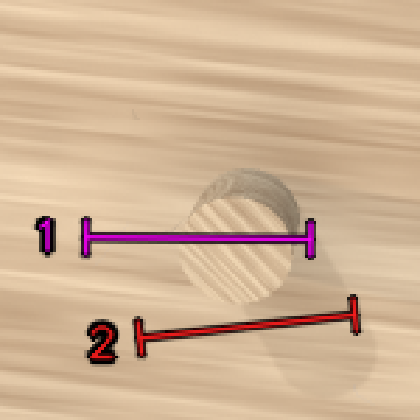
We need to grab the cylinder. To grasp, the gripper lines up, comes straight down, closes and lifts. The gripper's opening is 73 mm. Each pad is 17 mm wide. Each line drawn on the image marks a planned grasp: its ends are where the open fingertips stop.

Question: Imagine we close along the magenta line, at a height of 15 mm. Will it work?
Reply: Yes.
